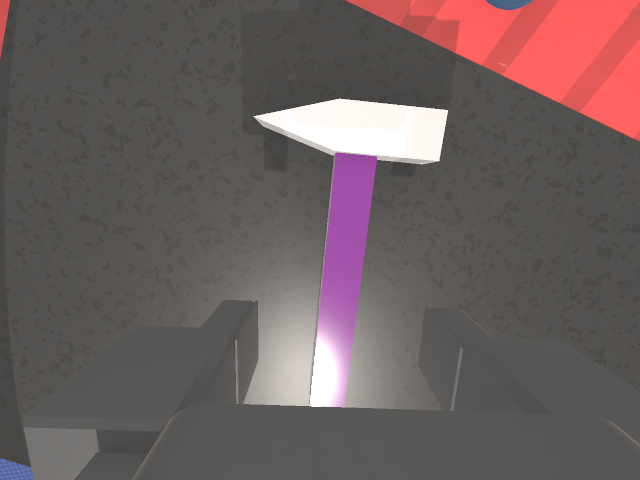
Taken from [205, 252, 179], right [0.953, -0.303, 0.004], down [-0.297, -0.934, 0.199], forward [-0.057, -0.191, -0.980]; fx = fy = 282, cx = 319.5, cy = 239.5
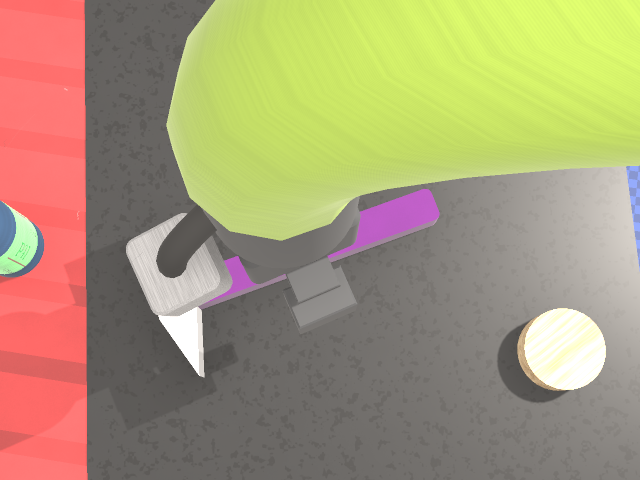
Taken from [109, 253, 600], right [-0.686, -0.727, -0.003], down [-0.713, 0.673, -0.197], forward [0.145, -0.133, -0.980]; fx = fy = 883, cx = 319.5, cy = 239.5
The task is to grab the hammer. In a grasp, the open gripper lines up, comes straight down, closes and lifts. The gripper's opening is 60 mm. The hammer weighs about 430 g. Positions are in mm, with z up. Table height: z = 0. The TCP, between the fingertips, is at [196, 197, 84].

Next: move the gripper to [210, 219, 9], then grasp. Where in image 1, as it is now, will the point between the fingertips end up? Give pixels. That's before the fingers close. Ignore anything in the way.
[342, 231]

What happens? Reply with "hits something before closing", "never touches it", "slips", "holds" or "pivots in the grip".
holds
